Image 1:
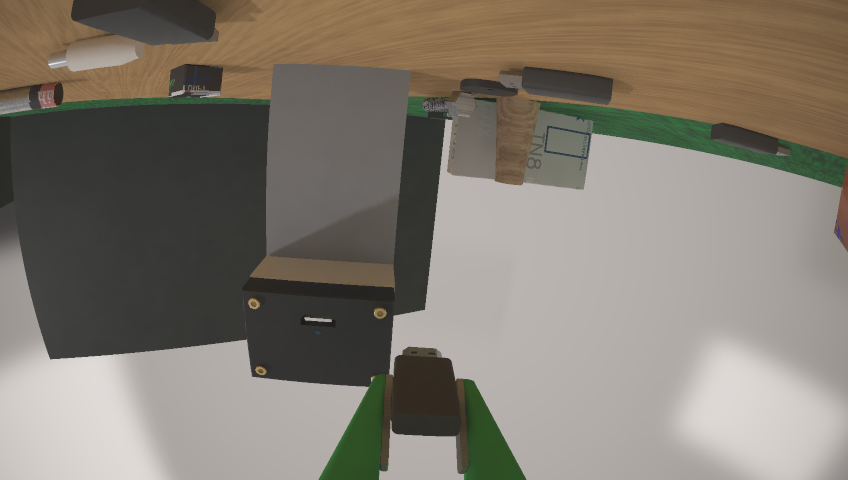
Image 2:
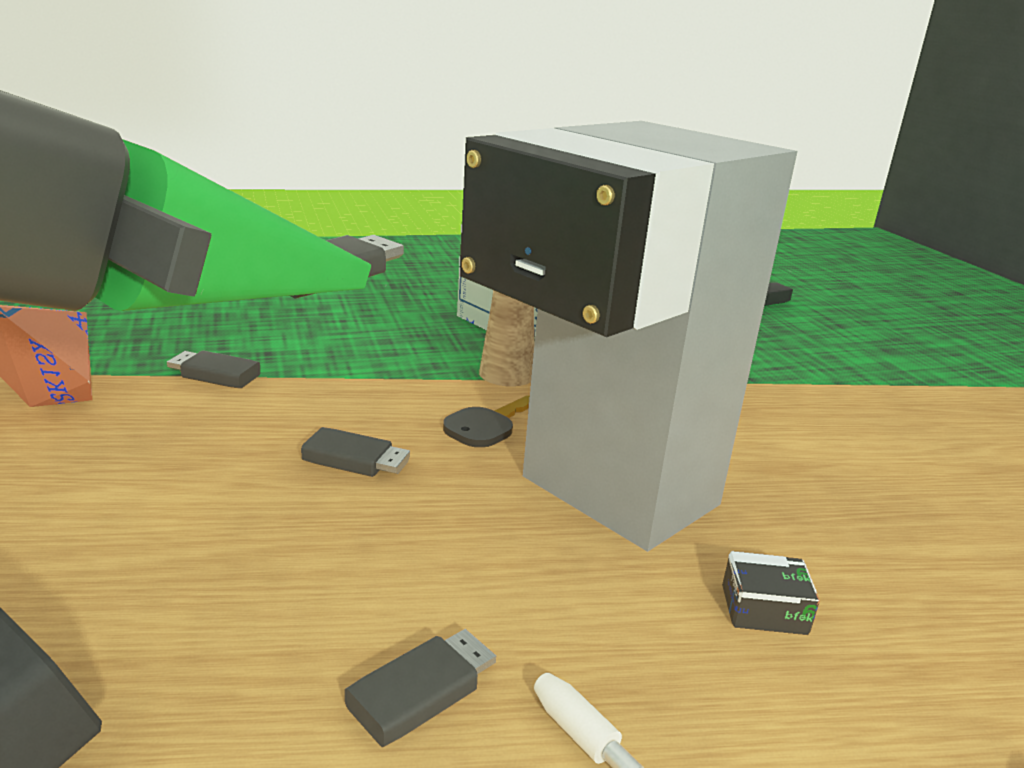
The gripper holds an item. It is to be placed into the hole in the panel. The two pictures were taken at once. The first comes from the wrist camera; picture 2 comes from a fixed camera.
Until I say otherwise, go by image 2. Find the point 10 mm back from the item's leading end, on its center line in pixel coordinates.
x=363, y=253
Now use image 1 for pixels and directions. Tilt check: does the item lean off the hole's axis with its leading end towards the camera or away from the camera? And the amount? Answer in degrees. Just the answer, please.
3 degrees away
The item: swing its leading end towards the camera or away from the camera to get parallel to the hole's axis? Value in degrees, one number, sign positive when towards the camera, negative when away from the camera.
+3
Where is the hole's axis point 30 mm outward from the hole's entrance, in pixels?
x=305, y=362
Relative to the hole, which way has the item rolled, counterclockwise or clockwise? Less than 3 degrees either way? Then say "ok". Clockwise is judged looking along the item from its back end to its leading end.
ok
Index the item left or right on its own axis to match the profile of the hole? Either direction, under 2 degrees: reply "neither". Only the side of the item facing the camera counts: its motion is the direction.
neither
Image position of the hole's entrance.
x=317, y=320
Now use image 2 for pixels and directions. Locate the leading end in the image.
x=389, y=246
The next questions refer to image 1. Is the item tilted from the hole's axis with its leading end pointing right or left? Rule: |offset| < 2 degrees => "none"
Right
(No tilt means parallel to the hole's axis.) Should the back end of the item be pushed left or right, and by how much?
Right, 4°
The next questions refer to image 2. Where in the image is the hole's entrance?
x=527, y=268
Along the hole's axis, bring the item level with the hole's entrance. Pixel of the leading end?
x=440, y=237
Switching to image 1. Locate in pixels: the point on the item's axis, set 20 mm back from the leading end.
x=423, y=383
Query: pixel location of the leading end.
x=421, y=352
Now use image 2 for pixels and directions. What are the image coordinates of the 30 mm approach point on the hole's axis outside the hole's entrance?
x=450, y=286
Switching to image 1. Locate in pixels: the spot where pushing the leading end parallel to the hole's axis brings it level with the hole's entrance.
x=416, y=325
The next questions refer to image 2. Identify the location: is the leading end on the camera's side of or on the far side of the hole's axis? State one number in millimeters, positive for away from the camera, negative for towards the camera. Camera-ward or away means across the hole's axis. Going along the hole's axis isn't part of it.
+37
